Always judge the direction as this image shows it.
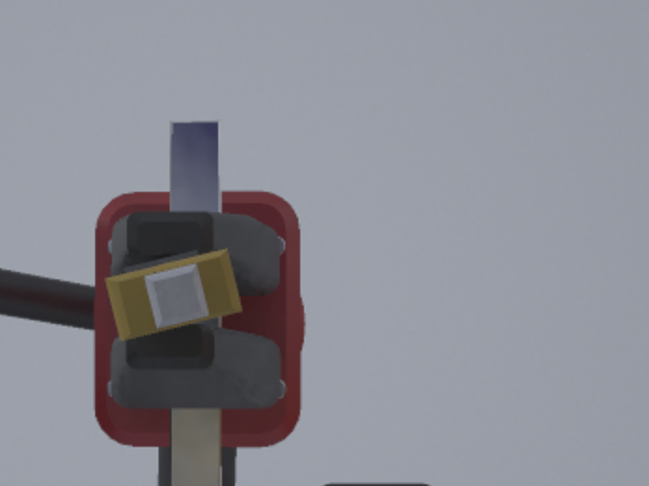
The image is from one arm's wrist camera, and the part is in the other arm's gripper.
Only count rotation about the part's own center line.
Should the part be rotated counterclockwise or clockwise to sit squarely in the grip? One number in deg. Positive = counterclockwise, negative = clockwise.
-14
